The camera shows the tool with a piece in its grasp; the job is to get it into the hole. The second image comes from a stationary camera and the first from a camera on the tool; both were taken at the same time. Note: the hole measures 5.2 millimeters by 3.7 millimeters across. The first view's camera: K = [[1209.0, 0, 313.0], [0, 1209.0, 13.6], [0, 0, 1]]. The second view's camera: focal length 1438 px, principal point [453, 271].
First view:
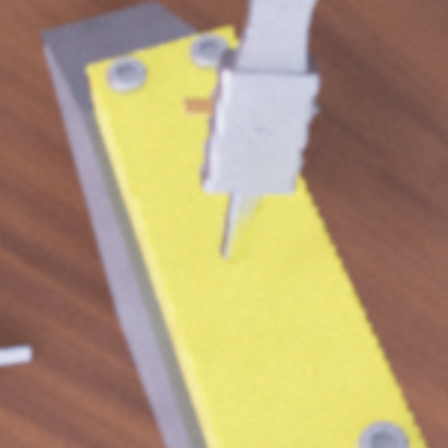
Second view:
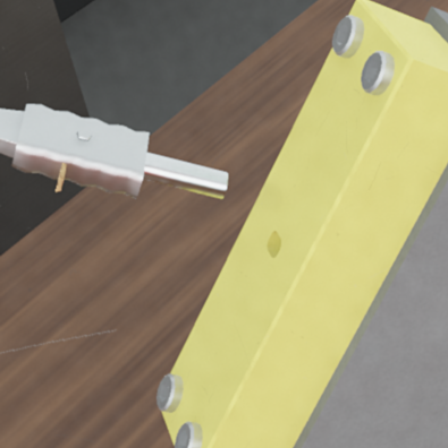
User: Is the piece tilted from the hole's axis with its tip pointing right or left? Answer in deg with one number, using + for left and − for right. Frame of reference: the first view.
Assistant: 11
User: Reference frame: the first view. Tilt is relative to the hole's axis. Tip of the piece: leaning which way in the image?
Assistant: Left
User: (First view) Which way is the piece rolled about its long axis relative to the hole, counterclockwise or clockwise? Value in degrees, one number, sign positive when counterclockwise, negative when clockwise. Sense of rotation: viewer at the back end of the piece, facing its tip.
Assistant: -14
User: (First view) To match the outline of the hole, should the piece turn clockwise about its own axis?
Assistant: No
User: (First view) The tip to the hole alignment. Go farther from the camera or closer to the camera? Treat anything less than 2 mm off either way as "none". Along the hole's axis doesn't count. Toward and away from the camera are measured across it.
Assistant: Farther
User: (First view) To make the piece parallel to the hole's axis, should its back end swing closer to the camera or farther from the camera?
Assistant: Closer
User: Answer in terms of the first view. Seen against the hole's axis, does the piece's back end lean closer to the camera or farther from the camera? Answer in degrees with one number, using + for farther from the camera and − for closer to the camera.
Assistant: 12
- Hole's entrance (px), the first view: [237, 248]
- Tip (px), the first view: [234, 251]
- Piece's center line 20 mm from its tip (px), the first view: [256, 137]
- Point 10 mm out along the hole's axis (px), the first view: [233, 210]
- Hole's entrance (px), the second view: [274, 244]
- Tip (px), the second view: [225, 185]
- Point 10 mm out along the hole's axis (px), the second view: [220, 229]
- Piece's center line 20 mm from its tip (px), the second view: [97, 154]
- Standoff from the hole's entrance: 13.9 mm
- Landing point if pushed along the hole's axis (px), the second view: [301, 208]
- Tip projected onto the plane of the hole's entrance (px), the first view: [239, 304]
